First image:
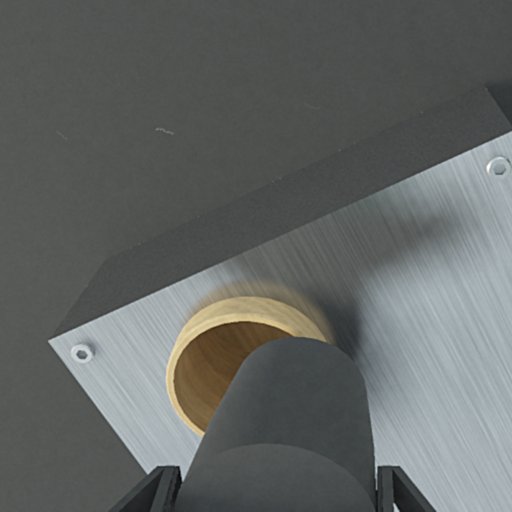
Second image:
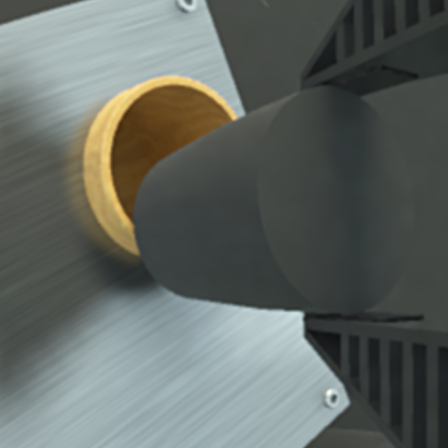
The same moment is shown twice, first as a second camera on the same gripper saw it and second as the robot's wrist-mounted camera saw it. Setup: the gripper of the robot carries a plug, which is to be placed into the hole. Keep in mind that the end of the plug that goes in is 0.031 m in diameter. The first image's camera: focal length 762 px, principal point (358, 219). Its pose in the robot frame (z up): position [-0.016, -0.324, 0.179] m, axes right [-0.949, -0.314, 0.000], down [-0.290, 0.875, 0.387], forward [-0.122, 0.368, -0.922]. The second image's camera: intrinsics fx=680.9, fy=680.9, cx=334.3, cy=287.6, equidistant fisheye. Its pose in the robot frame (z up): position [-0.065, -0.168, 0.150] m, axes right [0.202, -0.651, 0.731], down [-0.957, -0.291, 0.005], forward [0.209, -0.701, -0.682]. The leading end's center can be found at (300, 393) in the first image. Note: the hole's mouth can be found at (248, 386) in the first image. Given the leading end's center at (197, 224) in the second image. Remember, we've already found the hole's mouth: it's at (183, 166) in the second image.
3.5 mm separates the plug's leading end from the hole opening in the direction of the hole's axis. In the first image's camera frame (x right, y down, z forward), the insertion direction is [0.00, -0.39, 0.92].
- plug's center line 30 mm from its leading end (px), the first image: (280, 500)
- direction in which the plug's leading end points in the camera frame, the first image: [0.04, -0.38, 0.92]
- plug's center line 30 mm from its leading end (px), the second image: (316, 203)
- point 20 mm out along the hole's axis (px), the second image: (253, 150)
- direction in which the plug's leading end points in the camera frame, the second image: [-0.73, 0.04, 0.68]
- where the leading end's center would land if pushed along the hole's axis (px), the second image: (186, 226)
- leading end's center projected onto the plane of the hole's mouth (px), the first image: (301, 383)
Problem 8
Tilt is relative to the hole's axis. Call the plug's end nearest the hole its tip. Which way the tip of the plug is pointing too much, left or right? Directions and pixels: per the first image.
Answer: It points too much to the right.
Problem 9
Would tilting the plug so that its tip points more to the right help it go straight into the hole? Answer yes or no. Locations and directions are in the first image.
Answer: no
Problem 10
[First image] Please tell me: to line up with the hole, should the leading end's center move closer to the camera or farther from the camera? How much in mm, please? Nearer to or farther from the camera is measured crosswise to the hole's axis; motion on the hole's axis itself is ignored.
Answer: farther, 2.6 mm
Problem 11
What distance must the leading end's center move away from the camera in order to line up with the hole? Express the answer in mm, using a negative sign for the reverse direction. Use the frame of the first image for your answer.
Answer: 2.6
